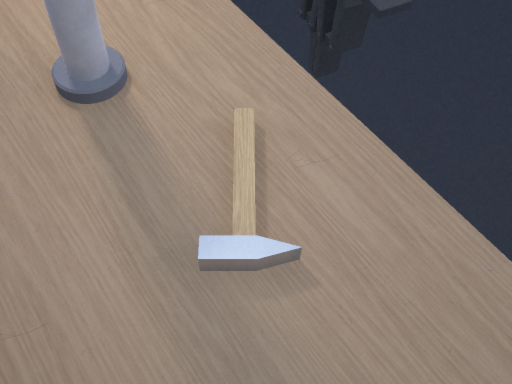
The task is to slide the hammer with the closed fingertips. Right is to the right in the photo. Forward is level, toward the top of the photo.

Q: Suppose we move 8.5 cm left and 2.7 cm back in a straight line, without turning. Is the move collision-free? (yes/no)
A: yes
